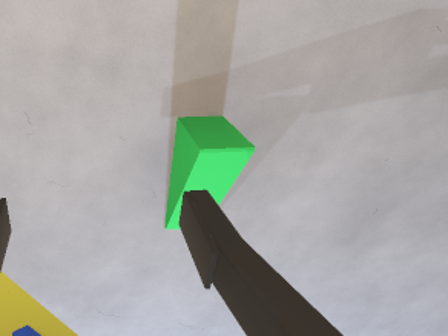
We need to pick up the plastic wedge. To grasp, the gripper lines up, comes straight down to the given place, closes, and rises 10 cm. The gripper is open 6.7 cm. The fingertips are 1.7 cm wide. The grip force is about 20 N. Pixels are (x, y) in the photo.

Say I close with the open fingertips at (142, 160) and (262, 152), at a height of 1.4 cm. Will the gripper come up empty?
No
